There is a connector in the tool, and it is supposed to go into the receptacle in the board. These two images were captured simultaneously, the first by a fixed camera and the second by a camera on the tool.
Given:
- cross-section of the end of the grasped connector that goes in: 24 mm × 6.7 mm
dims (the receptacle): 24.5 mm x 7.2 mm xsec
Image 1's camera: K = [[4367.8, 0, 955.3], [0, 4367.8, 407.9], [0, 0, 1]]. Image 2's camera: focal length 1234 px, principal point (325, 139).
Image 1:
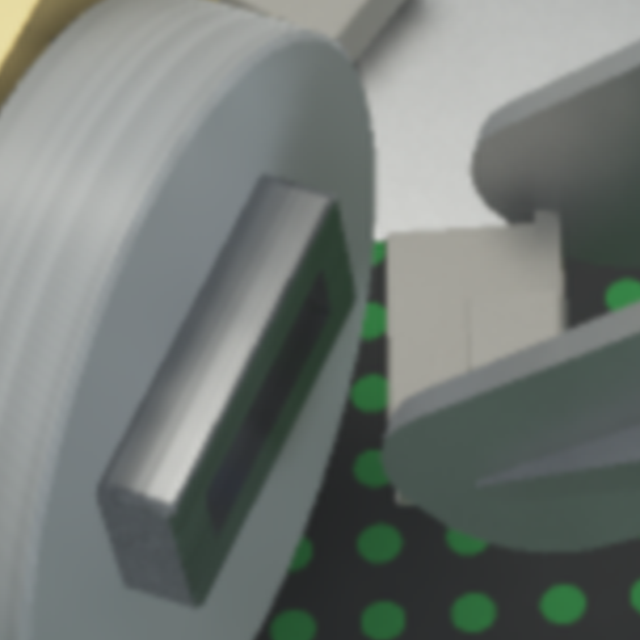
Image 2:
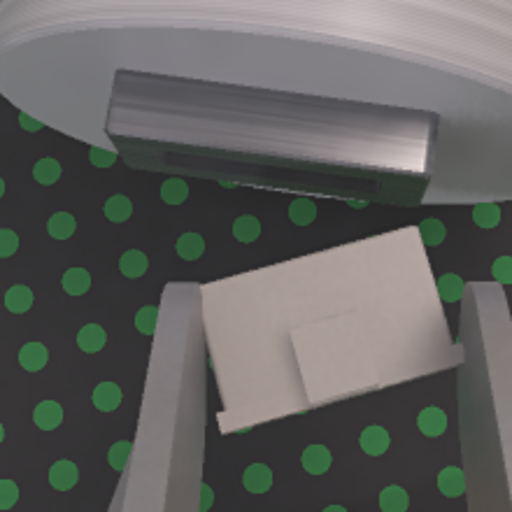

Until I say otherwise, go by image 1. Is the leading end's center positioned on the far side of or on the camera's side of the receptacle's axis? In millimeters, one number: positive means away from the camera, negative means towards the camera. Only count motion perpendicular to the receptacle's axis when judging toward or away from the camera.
+0.5
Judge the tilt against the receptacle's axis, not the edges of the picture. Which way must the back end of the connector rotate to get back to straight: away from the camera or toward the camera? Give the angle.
Toward the camera, 12°
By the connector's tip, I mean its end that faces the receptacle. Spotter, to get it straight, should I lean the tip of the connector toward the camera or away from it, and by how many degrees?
Away from the camera, 12°
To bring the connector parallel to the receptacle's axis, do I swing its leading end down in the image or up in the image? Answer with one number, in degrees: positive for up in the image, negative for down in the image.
+21
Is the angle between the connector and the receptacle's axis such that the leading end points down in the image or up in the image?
down
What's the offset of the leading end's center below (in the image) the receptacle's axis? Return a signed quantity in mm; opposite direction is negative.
-5.8
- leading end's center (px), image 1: (392, 367)
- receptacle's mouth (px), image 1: (269, 402)
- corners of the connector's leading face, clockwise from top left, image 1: (386, 228), (393, 272), (398, 509), (390, 468)
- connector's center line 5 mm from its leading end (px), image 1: (451, 364)
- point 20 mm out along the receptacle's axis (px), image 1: (487, 468)
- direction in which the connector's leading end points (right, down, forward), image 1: [-1.00, 0.06, -0.06]
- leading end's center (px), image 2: (305, 260)
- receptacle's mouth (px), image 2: (269, 172)
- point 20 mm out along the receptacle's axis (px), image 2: (240, 356)
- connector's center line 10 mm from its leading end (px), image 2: (331, 353)
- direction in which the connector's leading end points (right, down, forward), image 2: [-0.27, -0.93, 0.23]
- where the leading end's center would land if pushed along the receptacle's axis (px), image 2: (318, 174)
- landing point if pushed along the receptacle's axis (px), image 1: (291, 337)
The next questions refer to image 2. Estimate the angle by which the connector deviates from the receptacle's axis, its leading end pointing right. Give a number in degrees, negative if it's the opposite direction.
-24
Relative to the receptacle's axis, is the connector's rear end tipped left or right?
right
